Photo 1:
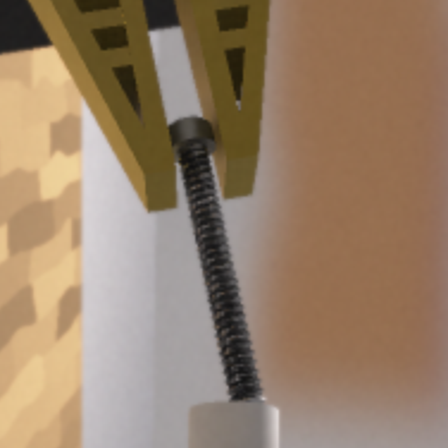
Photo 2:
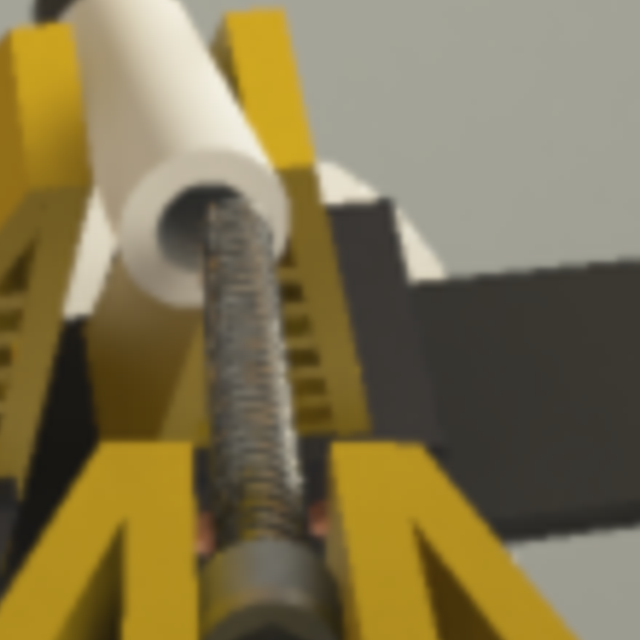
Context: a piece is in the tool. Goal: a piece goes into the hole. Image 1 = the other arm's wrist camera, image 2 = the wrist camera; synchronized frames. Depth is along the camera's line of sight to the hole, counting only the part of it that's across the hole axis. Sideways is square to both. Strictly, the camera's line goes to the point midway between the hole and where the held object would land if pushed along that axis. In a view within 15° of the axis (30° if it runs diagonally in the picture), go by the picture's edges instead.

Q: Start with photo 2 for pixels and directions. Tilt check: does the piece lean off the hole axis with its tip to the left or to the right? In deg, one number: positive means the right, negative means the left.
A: +10

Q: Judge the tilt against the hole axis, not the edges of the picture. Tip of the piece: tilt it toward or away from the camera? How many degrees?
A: Toward, 6°
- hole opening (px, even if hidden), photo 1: [233, 410]
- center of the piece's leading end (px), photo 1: [248, 405]
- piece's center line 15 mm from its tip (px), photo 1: [211, 237]
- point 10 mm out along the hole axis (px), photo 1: [233, 291]
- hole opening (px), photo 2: [204, 227]
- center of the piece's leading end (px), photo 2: [235, 229]
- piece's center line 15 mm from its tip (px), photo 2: [252, 438]
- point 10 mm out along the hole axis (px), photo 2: [267, 362]
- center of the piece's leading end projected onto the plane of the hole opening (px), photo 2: [233, 224]
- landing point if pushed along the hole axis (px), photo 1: [248, 410]
